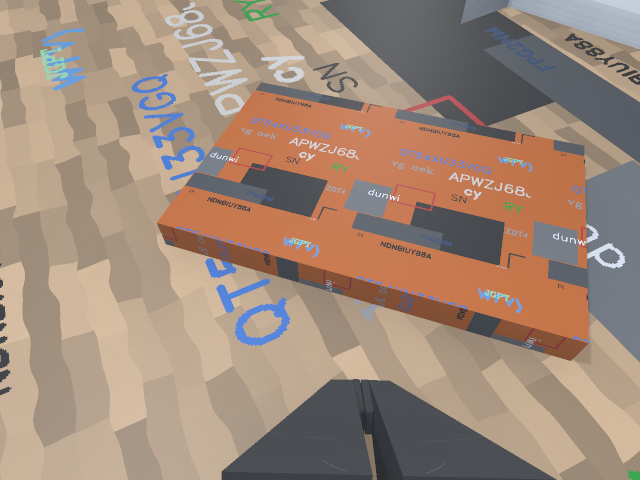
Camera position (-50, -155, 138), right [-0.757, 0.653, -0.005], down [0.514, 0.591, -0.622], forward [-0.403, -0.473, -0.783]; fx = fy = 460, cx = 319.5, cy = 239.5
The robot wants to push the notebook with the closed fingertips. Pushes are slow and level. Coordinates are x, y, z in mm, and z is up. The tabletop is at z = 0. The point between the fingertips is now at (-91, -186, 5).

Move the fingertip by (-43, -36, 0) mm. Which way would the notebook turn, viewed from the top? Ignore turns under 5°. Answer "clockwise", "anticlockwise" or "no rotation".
no rotation

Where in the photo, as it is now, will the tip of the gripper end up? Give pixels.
(376, 242)
